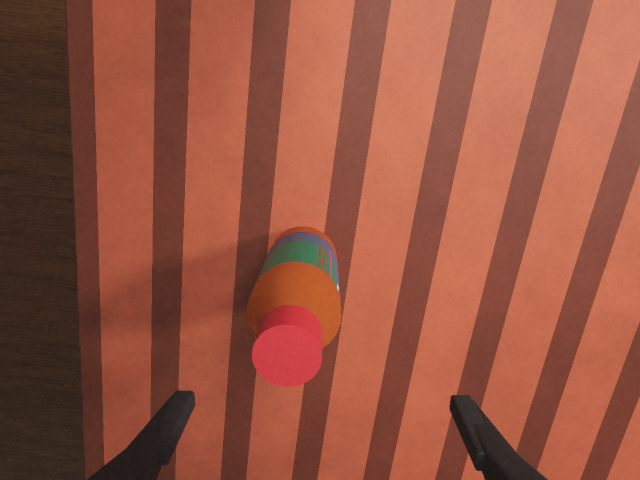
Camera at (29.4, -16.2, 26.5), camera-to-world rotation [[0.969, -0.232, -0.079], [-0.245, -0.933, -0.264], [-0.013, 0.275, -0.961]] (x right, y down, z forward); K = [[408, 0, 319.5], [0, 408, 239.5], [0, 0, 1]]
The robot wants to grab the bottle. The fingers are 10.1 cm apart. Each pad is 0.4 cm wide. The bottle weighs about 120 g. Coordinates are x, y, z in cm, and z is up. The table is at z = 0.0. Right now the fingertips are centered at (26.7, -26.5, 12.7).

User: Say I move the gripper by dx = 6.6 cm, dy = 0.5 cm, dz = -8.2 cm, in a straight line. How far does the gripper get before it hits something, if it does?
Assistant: About 3.7 cm

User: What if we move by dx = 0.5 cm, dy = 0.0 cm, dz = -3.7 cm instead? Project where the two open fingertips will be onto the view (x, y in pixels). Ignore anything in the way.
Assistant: (228, 346) and (436, 349)

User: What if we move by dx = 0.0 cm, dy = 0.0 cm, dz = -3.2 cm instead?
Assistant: (215, 354) and (429, 358)

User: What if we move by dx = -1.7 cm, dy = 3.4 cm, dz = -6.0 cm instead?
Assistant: (178, 276) and (372, 278)
